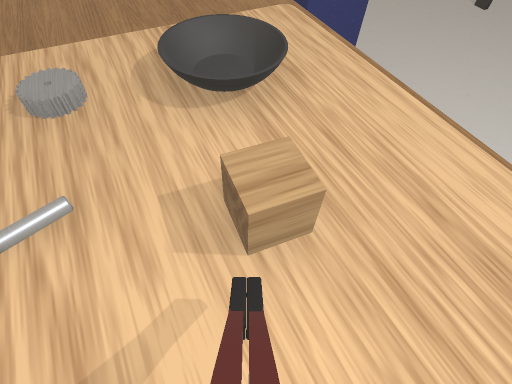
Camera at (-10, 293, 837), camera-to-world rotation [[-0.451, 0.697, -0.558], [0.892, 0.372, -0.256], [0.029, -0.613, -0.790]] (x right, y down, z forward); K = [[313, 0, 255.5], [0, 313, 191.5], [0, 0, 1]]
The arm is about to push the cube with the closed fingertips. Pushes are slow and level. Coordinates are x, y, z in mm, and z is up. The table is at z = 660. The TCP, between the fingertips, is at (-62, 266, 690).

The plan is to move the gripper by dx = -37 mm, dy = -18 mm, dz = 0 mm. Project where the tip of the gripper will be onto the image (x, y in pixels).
(248, 213)

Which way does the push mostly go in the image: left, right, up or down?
up

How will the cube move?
It slides, and turns clockwise by about 10° (seen from above).

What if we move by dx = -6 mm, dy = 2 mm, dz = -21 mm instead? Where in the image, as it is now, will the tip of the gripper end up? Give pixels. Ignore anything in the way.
(254, 291)

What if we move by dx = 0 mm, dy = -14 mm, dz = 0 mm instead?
(220, 270)
